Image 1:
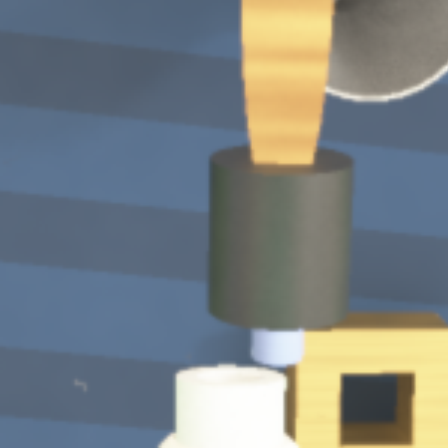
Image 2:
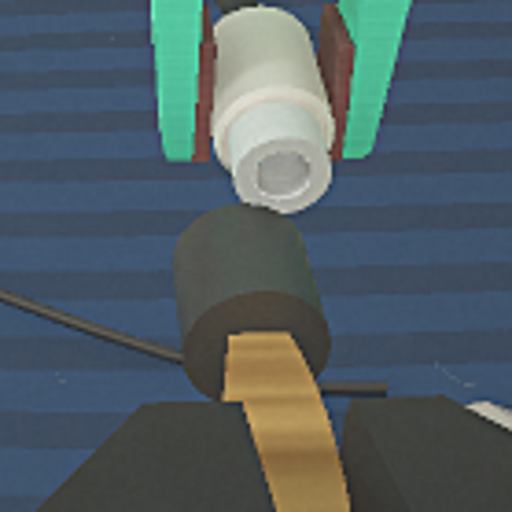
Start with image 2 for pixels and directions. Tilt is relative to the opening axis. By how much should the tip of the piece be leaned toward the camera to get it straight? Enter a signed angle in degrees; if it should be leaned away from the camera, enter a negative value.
9°
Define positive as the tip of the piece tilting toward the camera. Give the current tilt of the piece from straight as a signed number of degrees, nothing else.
-9
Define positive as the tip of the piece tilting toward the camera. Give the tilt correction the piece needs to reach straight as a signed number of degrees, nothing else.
9
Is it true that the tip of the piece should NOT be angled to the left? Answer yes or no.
yes
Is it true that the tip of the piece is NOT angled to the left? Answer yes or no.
no
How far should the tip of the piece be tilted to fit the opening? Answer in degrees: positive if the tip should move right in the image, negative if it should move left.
+2°
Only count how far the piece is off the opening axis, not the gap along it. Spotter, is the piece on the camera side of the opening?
No
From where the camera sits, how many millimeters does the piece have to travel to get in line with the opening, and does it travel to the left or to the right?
6.3 mm, to the right
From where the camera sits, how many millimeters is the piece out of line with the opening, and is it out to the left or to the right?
6.3 mm, to the left
